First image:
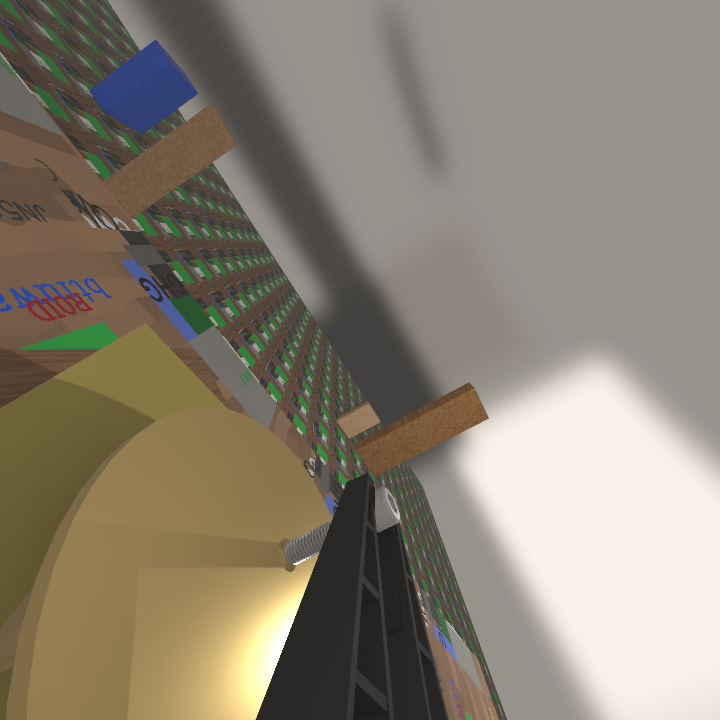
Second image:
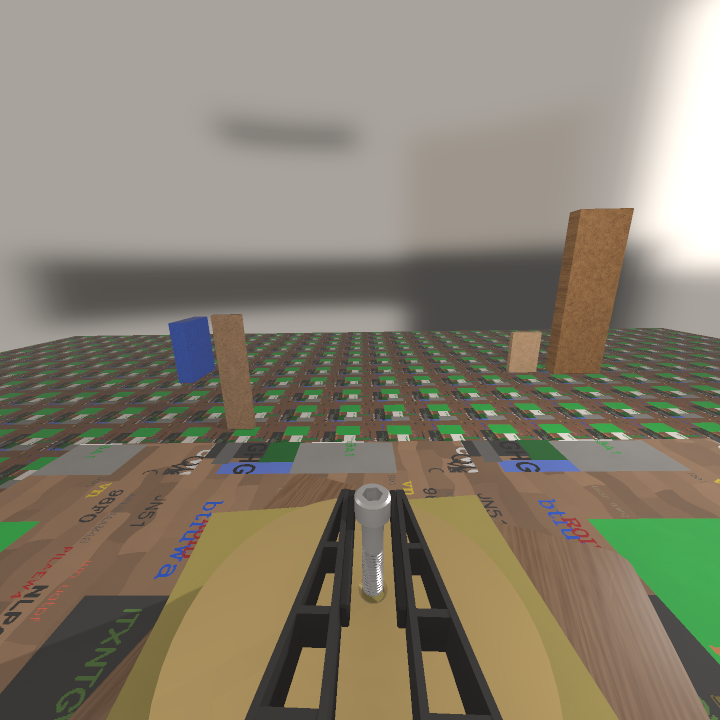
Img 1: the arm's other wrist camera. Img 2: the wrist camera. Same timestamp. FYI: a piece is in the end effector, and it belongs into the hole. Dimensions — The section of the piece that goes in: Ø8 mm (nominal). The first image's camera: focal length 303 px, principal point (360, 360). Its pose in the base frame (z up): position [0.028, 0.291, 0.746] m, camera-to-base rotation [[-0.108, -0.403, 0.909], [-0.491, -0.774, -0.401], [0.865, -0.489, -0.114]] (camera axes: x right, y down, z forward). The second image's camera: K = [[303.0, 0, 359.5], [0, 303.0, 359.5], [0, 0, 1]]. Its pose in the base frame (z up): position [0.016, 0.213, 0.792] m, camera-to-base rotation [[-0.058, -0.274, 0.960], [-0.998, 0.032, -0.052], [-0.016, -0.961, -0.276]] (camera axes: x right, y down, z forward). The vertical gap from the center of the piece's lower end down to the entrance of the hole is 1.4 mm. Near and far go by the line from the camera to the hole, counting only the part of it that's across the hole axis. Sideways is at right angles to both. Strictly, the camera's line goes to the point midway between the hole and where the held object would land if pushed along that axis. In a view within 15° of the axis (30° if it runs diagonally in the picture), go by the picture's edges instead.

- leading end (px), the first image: (291, 553)
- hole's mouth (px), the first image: (287, 554)
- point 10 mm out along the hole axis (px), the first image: (311, 542)
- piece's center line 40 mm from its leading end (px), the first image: (388, 504)
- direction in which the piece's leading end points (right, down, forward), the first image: [-0.86, 0.49, 0.11]
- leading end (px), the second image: (372, 586)
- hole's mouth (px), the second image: (372, 588)
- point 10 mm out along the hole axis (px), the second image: (372, 568)
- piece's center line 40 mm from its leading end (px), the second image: (372, 497)
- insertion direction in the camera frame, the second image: [0.02, 0.96, 0.28]
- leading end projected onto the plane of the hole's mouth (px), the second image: (372, 589)
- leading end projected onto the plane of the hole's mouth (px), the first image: (287, 555)

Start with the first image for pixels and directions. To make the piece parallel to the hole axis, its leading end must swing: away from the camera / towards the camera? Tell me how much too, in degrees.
0 deg

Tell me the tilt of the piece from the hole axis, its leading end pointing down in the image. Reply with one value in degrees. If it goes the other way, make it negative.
0

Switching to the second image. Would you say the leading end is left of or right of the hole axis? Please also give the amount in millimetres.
0.0 mm

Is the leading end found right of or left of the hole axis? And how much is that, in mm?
0.0 mm
